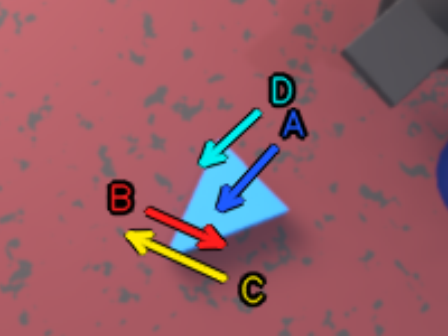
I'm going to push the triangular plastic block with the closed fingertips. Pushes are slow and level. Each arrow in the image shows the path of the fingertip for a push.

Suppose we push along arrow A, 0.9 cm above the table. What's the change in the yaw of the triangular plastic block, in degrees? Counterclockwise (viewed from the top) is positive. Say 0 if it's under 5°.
0
